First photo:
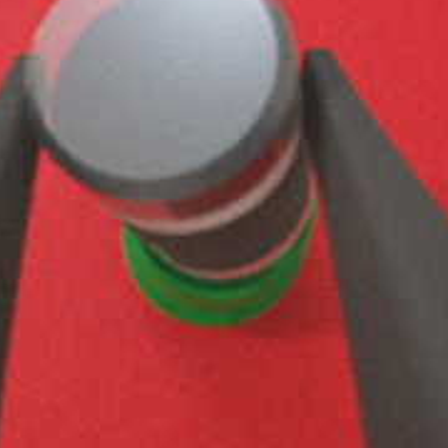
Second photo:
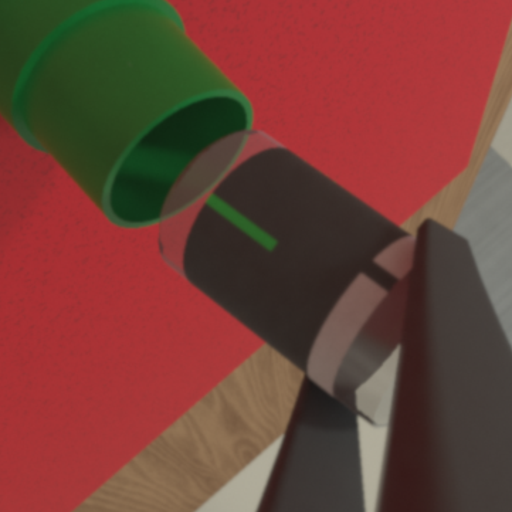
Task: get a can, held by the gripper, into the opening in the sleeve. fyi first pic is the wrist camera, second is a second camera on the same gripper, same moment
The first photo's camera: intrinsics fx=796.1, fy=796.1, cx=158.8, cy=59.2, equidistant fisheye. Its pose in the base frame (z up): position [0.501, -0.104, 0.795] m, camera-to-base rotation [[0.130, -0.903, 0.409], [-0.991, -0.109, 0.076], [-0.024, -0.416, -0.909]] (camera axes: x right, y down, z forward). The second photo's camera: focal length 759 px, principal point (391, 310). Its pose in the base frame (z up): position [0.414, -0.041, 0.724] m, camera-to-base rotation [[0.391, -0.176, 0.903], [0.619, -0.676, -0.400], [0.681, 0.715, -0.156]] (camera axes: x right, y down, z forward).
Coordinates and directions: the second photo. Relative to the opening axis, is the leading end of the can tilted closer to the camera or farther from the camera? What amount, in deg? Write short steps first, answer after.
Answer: If it were straight, the can would be seen about 66° from end-on
It's seen about 60° from end-on
Its rear end leans 66 - 60 = 6° closer to the camera, so its leading end points farther from the camera
So: Farther, 6 degrees
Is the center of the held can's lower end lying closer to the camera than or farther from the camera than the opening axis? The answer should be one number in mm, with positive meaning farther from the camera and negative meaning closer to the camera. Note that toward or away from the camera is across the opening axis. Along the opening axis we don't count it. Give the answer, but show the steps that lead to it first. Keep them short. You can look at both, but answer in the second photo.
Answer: The second photo: leading end at (213, 196), opening at (181, 162)
The first photo: leading end at (222, 190), opening at (220, 203)
Let g be the gap along the axis, d the offset away from the second photo's camera, and s the offset to the right in the second photo
s ≈ 0.0 mm
In the second photo it looks 8.7 mm out along the axis: 0.89 g + 0.46 d = 8.7
In the first photo it looks 2.4 mm out along the axis: 0.25 g + 0.89 d + 0.38 s = 2.4
Solving: g = 9.8 mm, d = -0.1 mm
So: -0.1
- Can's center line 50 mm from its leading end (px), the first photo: (161, 76)
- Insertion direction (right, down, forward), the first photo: [0.02, 0.42, 0.91]
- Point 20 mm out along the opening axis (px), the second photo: (247, 233)
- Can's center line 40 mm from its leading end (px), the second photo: (372, 314)
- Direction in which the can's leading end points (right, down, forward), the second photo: [-0.78, -0.57, 0.24]
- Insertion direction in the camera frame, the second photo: [-0.68, -0.72, 0.16]
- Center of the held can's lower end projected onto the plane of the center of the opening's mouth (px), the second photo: (181, 162)
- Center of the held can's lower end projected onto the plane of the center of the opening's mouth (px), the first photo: (219, 204)
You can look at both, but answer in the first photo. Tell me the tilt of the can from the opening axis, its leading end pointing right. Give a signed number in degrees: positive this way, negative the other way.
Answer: +11
